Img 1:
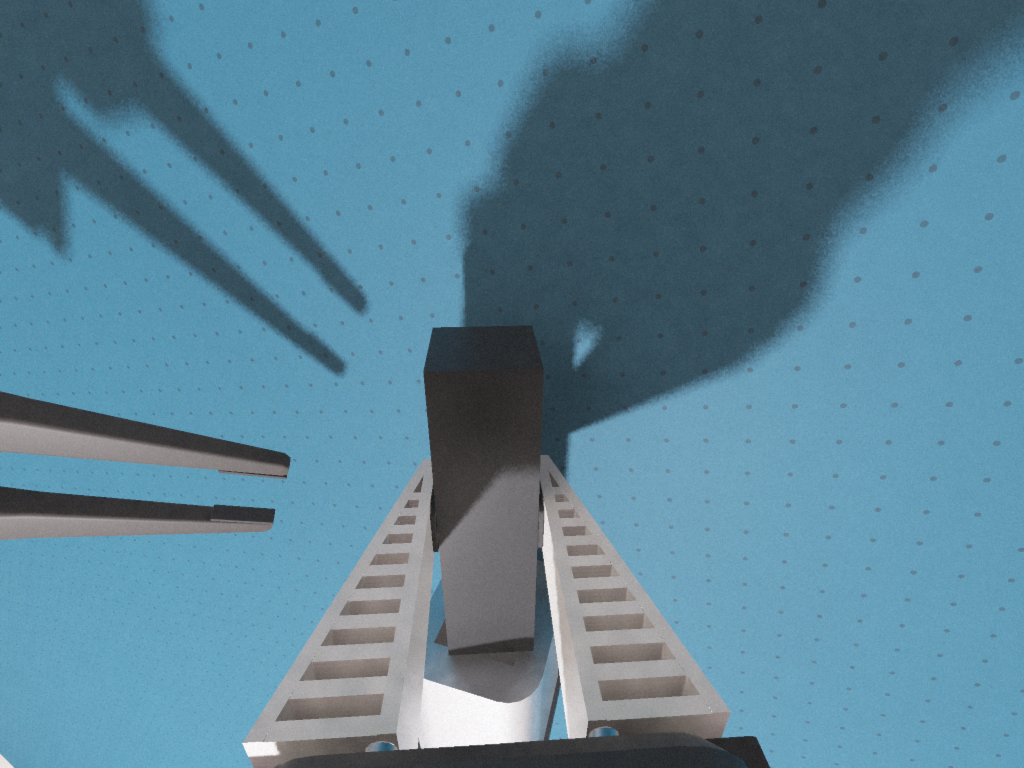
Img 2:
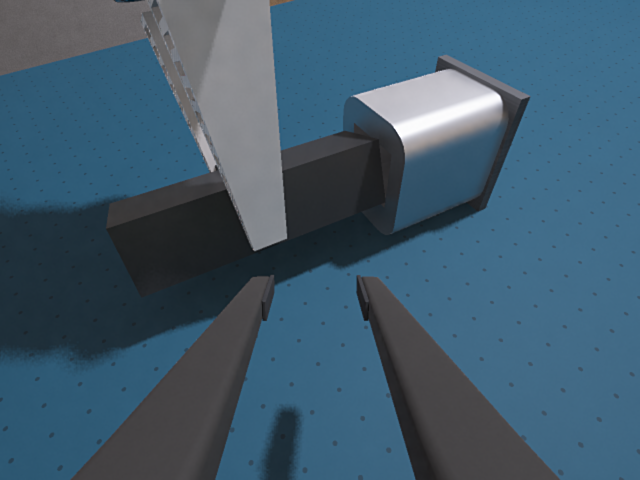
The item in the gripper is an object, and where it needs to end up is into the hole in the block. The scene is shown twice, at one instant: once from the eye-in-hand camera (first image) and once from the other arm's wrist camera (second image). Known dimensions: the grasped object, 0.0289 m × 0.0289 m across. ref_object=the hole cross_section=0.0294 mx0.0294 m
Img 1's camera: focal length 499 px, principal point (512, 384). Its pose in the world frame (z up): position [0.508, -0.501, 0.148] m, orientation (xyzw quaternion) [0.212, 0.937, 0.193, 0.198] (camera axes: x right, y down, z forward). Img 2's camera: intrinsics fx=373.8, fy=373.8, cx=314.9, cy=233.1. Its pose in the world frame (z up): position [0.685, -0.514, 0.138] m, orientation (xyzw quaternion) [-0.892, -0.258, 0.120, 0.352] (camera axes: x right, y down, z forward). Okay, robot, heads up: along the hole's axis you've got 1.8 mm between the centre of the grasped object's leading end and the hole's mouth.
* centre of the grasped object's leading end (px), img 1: (490, 615)
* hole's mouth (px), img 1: (487, 618)
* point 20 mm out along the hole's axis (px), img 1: (486, 579)
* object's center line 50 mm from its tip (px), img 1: (487, 511)
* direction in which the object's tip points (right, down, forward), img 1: [0.00, 0.88, 0.47]
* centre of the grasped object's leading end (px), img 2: (364, 165)
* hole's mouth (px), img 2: (369, 165)
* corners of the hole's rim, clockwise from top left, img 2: (354, 122), (391, 154), (384, 207), (351, 174)
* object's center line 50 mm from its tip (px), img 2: (264, 200)
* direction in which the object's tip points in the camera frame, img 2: [0.89, -0.35, 0.30]
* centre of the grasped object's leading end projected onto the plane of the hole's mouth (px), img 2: (367, 164)
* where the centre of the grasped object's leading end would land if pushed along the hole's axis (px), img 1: (490, 619)
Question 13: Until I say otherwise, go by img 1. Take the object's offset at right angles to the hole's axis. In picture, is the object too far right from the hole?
Yes
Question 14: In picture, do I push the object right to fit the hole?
No
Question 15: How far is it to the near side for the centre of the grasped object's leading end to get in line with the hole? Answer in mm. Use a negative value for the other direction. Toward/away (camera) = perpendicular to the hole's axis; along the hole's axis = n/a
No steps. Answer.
-0.5
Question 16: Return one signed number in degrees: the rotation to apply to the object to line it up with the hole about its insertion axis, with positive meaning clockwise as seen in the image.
20
